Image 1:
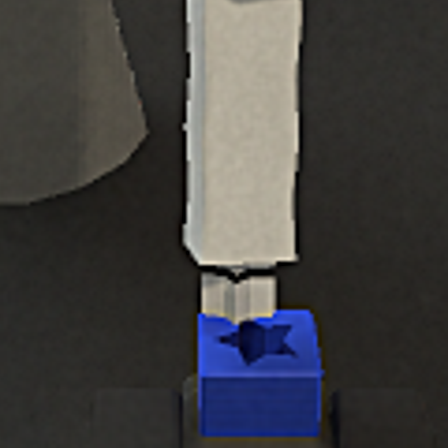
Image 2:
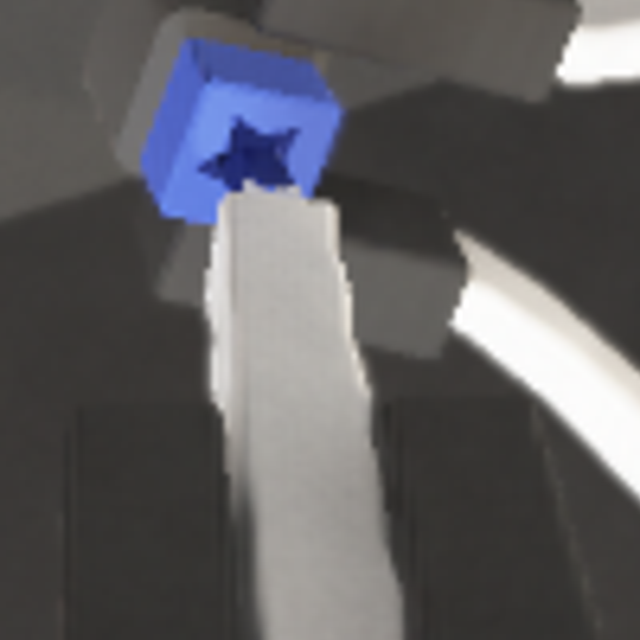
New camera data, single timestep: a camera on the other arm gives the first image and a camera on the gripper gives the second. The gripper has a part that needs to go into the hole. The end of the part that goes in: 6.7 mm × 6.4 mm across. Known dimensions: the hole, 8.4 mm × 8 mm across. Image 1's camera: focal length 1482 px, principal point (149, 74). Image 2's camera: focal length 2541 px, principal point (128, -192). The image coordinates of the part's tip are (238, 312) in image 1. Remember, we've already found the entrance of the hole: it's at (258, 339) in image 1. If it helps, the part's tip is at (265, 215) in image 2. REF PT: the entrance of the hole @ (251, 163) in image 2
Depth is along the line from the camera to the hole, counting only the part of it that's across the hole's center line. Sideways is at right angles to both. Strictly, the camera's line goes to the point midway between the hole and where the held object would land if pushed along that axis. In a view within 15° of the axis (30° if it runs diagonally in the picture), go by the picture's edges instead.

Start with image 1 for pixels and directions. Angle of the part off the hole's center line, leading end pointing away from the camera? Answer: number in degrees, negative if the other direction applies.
-13
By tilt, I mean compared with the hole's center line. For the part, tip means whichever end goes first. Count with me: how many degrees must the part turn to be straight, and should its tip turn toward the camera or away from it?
13 degrees, away from the camera.
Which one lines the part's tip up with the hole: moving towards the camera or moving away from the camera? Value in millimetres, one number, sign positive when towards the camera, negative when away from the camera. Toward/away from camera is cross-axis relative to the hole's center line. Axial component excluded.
-0.9
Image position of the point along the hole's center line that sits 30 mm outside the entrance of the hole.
(265, 51)
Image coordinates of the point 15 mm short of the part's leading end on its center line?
(240, 157)
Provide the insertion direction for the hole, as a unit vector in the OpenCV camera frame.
[0.01, 0.91, 0.41]
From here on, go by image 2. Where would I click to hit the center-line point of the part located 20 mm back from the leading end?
(282, 358)
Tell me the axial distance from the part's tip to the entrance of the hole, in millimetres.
3.7
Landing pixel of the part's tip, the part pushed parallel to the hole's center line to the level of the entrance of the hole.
(252, 189)
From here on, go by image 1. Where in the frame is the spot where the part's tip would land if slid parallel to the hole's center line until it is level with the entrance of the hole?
(237, 344)
